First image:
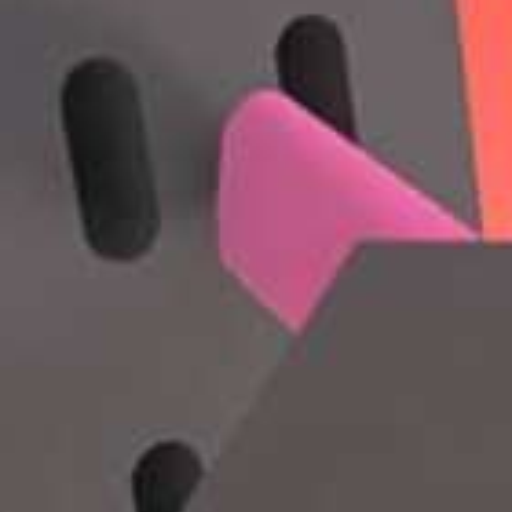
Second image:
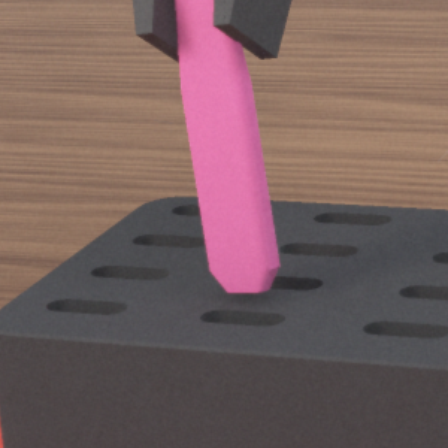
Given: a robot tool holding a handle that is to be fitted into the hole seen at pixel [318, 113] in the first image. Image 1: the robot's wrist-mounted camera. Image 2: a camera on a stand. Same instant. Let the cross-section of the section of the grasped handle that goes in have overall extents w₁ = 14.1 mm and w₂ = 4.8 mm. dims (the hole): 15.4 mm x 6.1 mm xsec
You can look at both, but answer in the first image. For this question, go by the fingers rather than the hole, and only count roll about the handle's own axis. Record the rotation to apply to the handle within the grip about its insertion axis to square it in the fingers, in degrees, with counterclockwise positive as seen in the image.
+10°

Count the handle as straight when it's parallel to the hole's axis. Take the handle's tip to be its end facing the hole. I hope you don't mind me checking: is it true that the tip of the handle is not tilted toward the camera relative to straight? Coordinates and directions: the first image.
Yes

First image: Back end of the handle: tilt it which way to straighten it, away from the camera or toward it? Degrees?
Away from the camera, 3°

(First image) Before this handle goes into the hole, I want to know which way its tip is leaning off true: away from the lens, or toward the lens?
Away from the lens

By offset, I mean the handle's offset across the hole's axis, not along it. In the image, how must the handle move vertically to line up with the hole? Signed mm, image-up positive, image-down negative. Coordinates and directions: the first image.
+5.7 mm

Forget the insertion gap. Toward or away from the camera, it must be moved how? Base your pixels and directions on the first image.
Away from the camera

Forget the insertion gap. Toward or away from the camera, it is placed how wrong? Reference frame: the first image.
Too much toward the camera

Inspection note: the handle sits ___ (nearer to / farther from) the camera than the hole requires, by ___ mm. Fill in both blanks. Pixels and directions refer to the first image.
Nearer to, 6.4 mm

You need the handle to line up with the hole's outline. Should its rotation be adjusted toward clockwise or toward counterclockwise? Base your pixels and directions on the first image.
It should be adjusted toward counterclockwise.

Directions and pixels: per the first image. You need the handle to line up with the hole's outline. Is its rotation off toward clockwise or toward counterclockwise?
It's off toward clockwise.

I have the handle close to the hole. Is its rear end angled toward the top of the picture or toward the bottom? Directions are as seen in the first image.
Bottom
